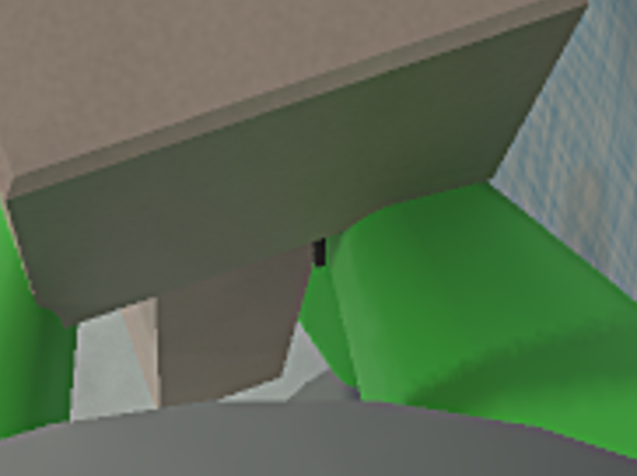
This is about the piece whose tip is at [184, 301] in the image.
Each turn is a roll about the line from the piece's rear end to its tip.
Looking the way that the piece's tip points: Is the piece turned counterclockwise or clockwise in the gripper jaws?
counterclockwise
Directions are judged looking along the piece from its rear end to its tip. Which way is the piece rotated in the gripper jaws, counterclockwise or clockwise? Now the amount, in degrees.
counterclockwise, 16°
